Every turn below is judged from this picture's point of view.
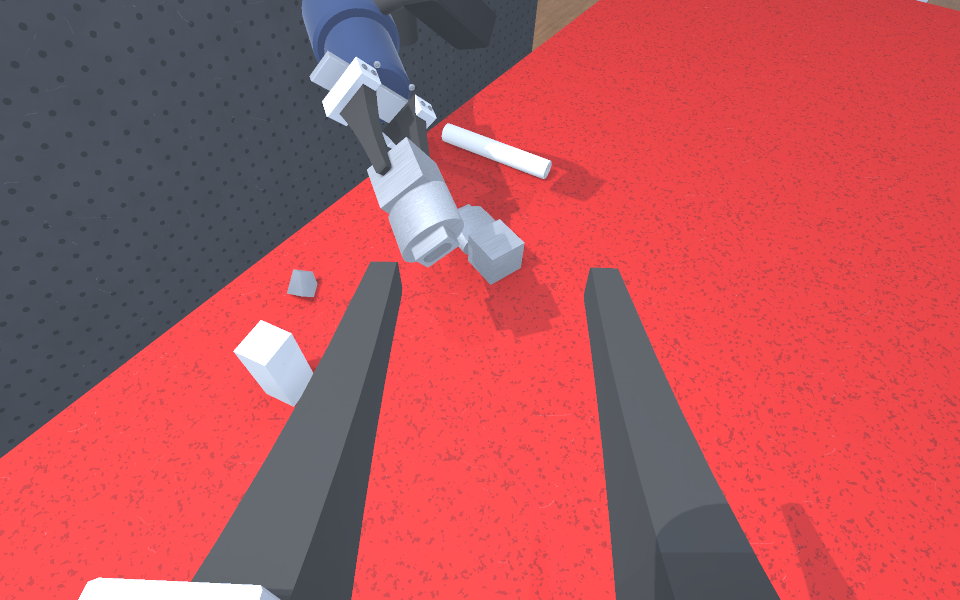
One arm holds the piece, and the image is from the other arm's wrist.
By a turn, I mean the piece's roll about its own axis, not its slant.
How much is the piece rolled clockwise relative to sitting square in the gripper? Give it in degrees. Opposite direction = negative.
11
